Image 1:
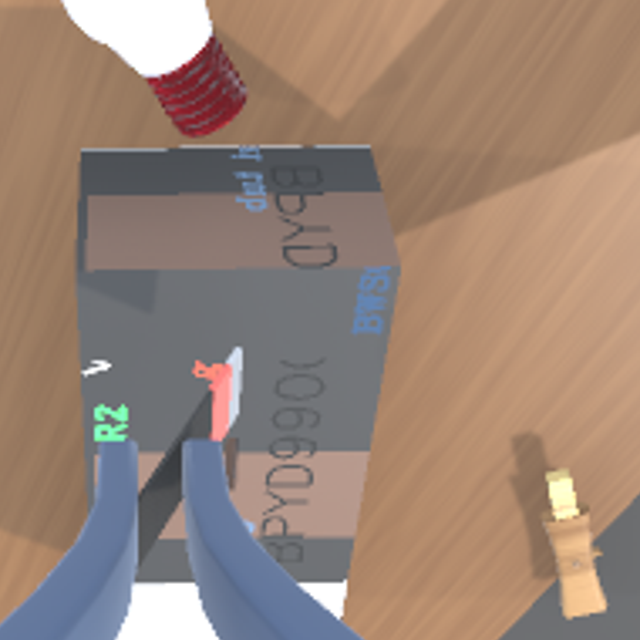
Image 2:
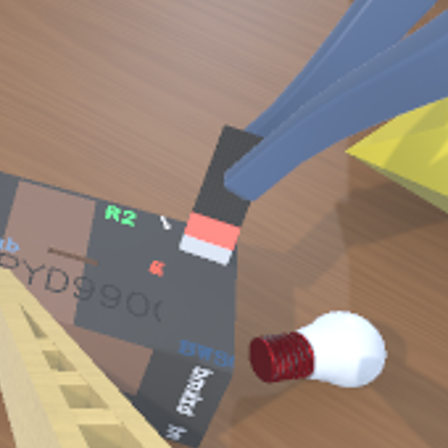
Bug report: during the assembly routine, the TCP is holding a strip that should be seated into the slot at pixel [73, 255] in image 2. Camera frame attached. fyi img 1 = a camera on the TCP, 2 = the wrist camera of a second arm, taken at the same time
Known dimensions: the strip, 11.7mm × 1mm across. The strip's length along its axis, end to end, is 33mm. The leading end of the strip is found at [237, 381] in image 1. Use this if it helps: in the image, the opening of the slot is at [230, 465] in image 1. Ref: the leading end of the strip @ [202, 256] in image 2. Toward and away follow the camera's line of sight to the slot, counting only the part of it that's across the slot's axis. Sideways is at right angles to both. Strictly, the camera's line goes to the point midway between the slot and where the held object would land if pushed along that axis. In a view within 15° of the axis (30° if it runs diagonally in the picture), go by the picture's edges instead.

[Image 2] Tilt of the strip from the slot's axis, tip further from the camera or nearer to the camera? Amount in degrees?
nearer, 26°

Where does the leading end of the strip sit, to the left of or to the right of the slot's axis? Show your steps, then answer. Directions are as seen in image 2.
Tip at [202, 256], slot at [73, 255]
Gap along the axis ≈ 11.4 mm
Pushed straight in, it lands at [190, 286]
Its miss has a component of 120.5 px to the right
Scale that way ≈ 4.15 px/mm
Offset = 120.5 / 4.15 = 29.0 mm
Answer: right
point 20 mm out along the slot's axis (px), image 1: [238, 562]
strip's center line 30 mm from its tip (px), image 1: [147, 518]
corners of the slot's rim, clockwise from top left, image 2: [50, 246], [98, 260], [97, 265], [49, 251]
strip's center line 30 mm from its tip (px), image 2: [244, 144]
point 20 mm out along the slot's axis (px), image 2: [89, 201]
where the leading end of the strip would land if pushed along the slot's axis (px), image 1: [232, 328]

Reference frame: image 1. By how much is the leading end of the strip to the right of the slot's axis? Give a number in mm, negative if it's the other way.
2.1

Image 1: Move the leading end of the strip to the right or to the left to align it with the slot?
left

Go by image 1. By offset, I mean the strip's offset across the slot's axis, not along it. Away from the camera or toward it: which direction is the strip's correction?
Away from the camera.

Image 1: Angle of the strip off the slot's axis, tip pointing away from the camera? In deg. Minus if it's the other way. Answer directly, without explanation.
7

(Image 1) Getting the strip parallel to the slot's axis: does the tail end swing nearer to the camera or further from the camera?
further
